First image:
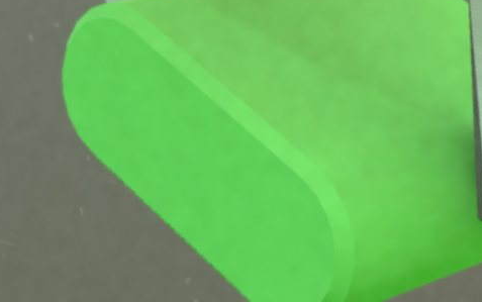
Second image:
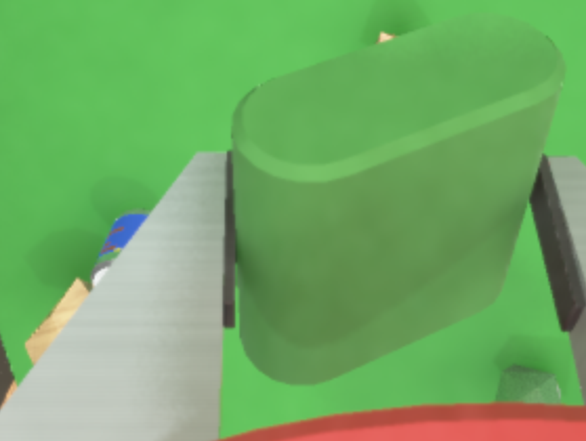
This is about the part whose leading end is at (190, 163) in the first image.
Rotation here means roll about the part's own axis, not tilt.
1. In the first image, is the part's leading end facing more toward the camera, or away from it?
Toward

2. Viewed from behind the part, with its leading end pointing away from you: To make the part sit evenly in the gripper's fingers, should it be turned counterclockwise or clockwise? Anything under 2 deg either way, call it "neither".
Clockwise

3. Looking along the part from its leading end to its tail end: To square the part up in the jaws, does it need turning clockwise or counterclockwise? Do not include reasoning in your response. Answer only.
Counterclockwise

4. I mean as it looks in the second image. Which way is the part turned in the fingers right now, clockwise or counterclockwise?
Counterclockwise
